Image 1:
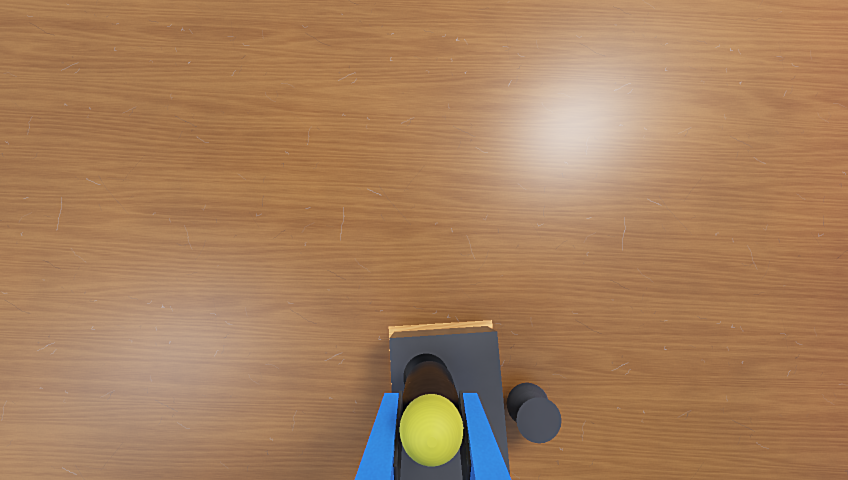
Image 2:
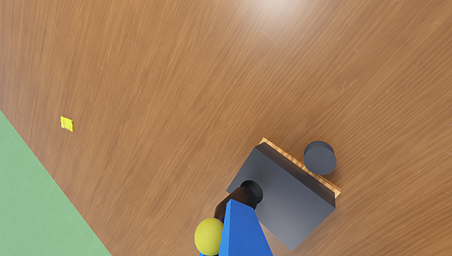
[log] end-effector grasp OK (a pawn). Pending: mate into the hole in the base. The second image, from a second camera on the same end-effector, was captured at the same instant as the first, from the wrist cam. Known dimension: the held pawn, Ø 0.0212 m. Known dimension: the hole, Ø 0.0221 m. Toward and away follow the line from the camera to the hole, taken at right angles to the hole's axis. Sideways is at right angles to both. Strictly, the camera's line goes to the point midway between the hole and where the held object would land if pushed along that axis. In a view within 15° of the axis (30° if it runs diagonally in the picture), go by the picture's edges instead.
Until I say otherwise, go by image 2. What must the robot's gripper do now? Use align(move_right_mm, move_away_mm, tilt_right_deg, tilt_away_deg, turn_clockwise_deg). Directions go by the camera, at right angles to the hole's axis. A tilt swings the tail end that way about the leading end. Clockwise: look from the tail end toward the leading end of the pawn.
align(0.0, 1.5, 0, 0, 0)
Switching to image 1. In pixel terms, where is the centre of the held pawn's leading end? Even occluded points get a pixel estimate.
[429, 385]
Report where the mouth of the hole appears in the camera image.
[426, 377]
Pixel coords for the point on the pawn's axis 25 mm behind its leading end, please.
[430, 404]
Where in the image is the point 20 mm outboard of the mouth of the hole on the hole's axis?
[426, 388]
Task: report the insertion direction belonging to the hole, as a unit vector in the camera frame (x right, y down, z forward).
[0.00, 0.15, 0.99]
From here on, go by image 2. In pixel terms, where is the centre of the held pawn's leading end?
[244, 199]
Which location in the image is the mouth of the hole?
[251, 192]
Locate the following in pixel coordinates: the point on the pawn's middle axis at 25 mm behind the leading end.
[230, 215]
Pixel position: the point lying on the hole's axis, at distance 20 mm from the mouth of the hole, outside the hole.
[241, 202]
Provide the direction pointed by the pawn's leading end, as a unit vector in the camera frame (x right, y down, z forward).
[0.49, -0.11, 0.86]
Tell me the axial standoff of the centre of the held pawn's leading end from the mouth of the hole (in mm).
15.5
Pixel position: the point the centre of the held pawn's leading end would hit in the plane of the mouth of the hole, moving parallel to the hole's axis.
[251, 191]
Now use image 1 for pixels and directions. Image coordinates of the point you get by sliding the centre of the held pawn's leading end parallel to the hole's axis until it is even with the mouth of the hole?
[429, 377]
